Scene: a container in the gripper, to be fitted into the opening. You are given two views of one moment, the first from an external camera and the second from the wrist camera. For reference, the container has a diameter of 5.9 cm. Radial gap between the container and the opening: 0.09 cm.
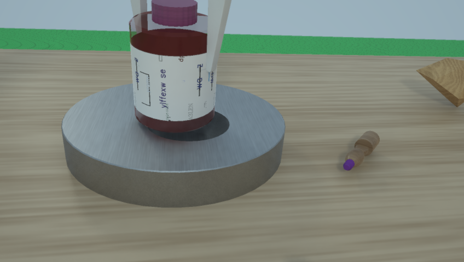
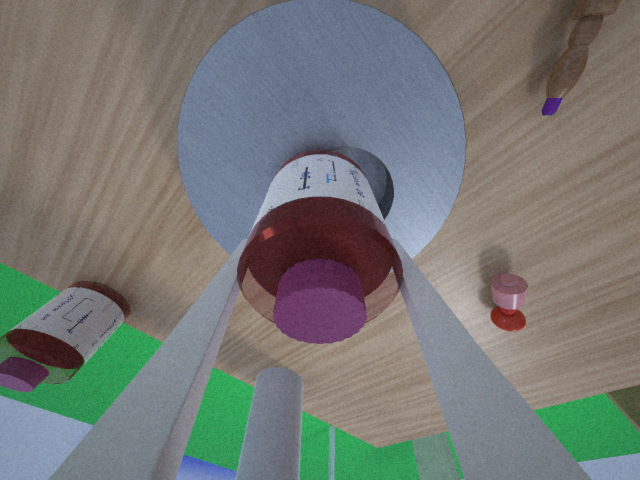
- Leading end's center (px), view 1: (175, 113)
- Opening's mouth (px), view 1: (188, 122)
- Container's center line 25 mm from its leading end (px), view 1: (175, 83)
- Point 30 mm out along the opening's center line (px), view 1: (188, 83)
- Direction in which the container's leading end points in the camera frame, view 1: [-0.07, 0.86, 0.51]
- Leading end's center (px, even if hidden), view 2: (319, 199)
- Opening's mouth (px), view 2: (342, 199)
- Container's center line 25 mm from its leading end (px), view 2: (319, 221)
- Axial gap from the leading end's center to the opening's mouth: 2.5 mm
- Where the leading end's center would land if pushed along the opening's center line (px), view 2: (320, 197)
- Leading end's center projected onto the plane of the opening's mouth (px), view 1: (175, 116)
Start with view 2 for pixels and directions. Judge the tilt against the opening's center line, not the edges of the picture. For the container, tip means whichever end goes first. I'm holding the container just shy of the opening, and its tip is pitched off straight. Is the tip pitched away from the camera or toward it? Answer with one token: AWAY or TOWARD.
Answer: TOWARD
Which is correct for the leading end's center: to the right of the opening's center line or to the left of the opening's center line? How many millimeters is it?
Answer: Left, 13.6 mm
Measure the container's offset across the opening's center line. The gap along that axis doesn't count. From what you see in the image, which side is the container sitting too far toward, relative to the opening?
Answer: The left
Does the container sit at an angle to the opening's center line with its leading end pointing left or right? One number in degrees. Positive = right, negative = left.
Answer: -3
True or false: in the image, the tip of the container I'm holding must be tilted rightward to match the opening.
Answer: True
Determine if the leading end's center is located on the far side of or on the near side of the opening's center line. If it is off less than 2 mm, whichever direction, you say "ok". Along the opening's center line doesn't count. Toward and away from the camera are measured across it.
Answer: ok
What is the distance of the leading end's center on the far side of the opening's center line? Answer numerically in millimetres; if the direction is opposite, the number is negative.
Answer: -0.4
